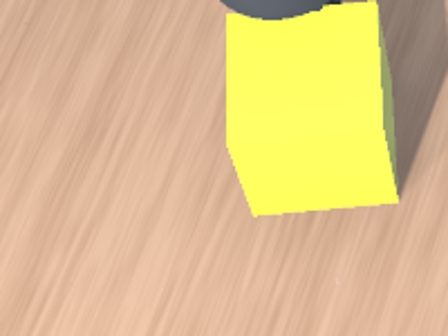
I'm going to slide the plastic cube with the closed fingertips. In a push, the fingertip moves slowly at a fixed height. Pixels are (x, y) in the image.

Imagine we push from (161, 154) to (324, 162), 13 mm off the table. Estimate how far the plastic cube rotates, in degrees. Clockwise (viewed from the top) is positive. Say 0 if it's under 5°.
-34

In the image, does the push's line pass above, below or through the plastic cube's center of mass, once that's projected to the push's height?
Below it
